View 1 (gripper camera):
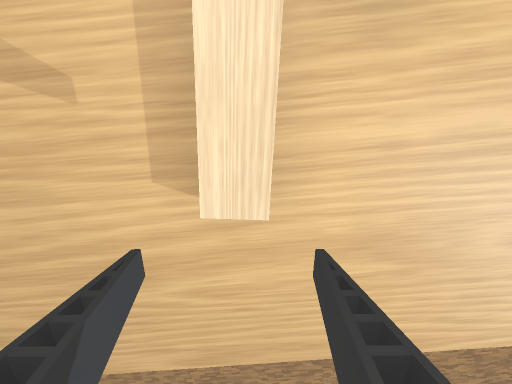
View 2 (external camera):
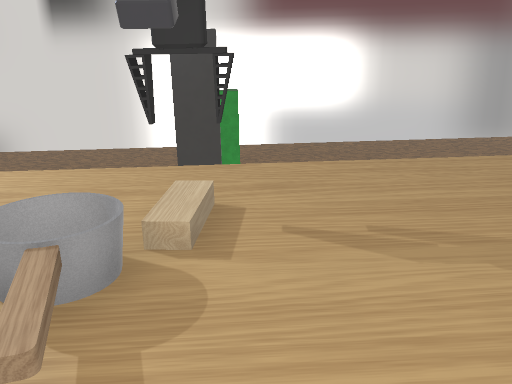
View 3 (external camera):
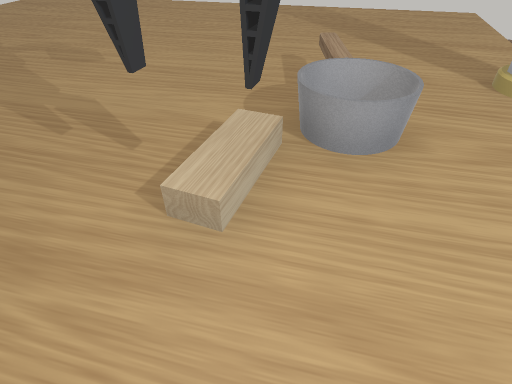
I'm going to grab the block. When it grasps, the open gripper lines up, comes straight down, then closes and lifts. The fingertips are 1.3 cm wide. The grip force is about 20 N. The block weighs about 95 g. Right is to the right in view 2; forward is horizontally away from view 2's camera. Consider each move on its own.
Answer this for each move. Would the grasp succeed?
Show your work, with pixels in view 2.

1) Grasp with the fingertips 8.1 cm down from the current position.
Open fingertips: (160, 194) and (220, 194)
Their height above the table: 1.7 cm
Way in: clear.
The fingers overlap it by 1.1 cm from their tips.
Width at the pads: 4.4 cm
Once gripped, the pads press on it head-on.
Weight: about 95 g
Center of mass: (182, 211), 4.5 cm horizontally from the middle of where it's gripped
The pads can hold that.
Answer: Yes.

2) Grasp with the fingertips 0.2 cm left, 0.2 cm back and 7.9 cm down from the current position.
Open fingertips: (157, 193) and (218, 193)
Their height above the table: 1.9 cm
Way in: clear.
The fingers overlap it by 0.9 cm from their tips.
Width at the pads: 4.3 cm
Once gripped, the pads press on it head-on.
Weight: about 95 g
Center of mass: (182, 211), 4.3 cm horizontally from the middle of where it's gripped
The pads can hold that.
Answer: Yes.
